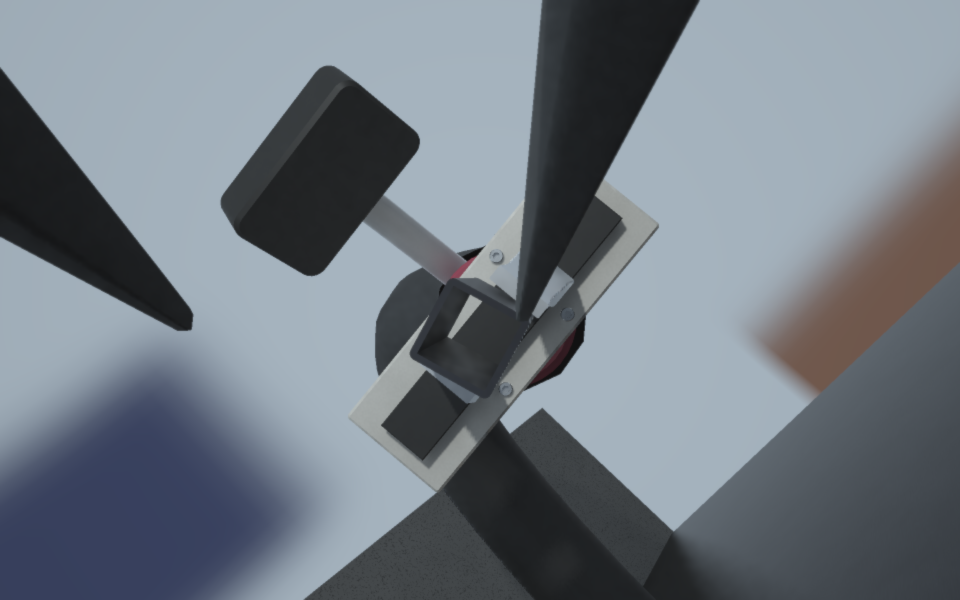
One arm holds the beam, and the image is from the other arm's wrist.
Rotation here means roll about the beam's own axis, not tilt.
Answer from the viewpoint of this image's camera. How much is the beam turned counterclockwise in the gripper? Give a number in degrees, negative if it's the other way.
+10.8
